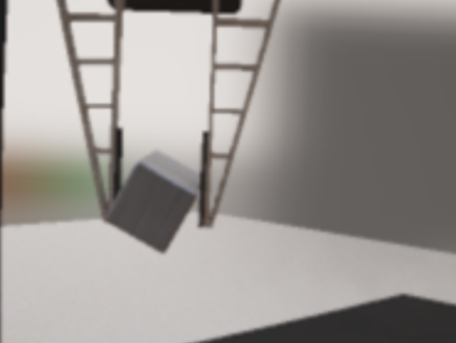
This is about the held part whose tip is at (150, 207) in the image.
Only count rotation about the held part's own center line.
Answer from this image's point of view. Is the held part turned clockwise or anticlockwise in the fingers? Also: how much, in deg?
27.0° clockwise
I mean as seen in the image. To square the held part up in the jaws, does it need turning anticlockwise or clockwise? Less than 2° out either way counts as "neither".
Anticlockwise
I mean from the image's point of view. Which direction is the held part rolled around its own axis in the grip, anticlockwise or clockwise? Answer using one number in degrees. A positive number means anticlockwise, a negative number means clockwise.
-27.0
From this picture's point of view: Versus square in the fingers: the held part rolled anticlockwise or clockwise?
Clockwise
